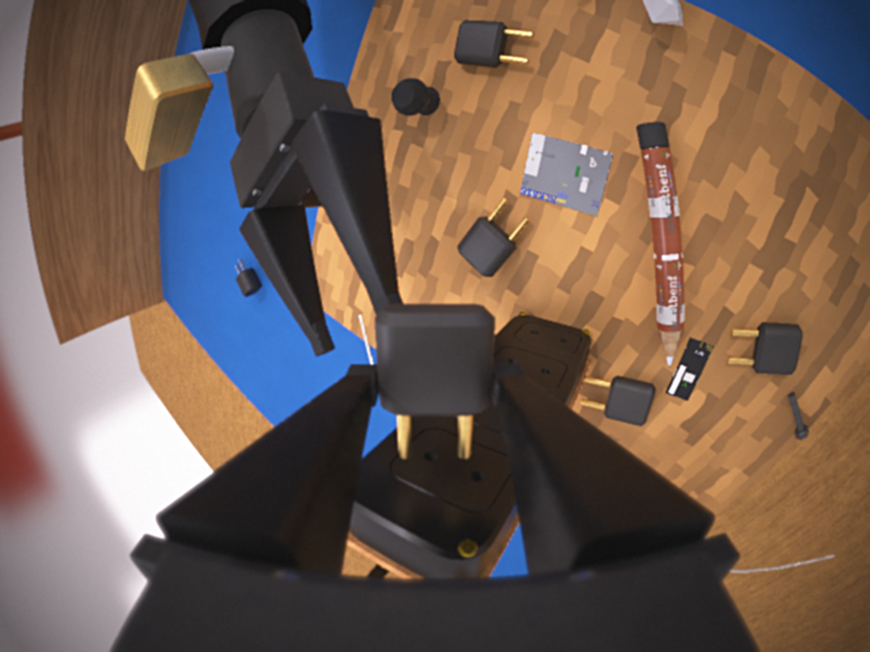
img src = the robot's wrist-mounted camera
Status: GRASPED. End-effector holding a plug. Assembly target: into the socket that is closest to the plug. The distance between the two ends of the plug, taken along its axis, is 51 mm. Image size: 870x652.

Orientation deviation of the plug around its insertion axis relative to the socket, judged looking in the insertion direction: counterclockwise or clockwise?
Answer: counterclockwise

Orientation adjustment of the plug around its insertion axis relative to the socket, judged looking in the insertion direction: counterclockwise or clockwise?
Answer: clockwise

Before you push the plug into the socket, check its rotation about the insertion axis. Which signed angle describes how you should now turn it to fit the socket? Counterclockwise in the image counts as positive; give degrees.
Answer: -30.5°

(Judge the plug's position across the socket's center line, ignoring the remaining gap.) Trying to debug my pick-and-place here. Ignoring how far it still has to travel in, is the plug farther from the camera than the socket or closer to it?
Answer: Closer

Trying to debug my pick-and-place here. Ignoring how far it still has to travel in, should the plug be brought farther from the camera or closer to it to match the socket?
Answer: Farther

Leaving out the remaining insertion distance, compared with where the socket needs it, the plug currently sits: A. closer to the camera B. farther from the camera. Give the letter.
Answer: A

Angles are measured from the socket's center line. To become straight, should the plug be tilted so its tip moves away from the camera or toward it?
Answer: It should be tilted so its tip moves away from the camera.

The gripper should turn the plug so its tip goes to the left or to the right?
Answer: So the tip goes to the left.

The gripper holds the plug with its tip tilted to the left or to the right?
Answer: The tip is tilted to the right.

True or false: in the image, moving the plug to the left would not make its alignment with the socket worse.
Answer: False
